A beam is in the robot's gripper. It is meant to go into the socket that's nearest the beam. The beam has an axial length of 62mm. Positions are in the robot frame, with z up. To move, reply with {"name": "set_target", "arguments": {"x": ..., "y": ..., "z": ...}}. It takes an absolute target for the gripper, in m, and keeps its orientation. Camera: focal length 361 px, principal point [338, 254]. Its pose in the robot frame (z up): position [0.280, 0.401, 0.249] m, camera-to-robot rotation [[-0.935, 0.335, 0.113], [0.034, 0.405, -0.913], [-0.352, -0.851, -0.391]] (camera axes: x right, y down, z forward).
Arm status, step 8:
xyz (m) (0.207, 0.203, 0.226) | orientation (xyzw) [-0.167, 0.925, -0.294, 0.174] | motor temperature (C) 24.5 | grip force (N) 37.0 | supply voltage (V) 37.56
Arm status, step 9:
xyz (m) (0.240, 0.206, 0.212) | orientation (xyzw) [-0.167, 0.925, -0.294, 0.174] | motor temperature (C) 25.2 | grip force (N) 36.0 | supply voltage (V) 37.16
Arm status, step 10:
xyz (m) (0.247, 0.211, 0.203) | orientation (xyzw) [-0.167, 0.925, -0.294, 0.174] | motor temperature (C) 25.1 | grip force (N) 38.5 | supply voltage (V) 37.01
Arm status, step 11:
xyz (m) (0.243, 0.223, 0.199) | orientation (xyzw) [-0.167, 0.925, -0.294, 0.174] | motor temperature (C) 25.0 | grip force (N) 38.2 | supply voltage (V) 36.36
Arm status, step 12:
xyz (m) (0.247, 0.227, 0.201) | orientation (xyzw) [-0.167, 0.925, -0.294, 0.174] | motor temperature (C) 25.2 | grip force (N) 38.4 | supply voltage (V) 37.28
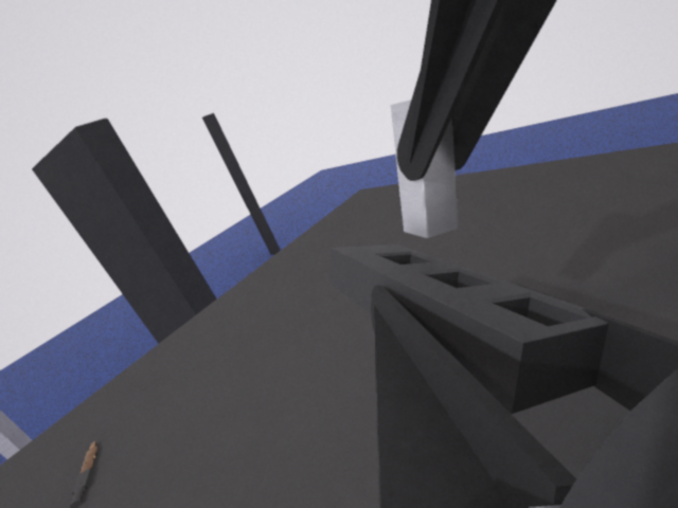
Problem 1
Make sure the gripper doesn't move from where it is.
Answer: {"name": "set_target", "arguments": {"x": 0.247, "y": 0.227, "z": 0.201}}
